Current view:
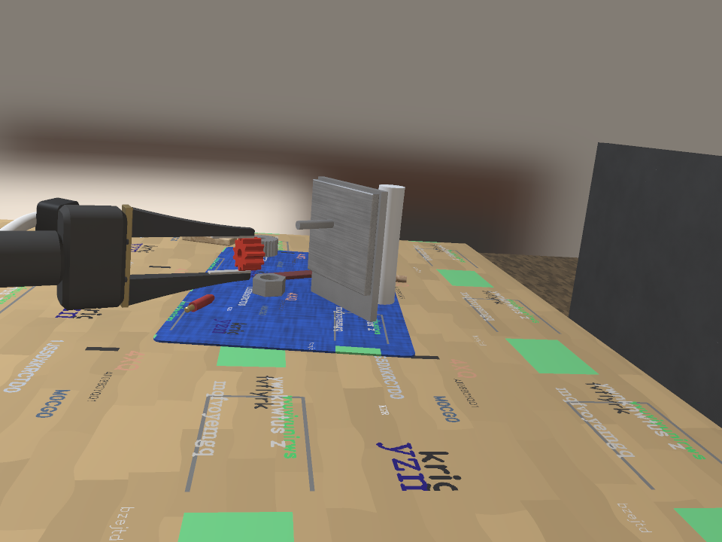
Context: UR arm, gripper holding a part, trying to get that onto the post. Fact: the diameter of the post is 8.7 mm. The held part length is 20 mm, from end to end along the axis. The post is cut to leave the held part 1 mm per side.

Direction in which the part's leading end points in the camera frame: [0.83, -0.03, 0.56]
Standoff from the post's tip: 29.2 mm
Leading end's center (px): (257, 253)

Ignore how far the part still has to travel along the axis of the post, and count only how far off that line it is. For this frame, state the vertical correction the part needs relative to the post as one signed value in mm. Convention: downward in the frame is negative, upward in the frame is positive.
+25.8 mm

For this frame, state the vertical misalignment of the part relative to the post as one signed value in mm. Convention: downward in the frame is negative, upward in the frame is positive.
-25.8 mm
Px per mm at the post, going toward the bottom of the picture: 1.0

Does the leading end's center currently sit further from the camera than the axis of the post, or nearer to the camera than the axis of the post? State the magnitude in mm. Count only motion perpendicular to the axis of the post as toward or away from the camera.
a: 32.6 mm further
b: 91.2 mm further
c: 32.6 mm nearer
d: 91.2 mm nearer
a

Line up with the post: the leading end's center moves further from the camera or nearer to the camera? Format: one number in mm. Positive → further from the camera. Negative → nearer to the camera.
-32.6
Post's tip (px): (297, 225)

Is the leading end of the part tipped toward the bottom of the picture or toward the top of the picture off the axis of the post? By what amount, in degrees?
Down, 3°

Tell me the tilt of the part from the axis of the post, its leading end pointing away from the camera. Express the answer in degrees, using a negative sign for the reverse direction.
-1
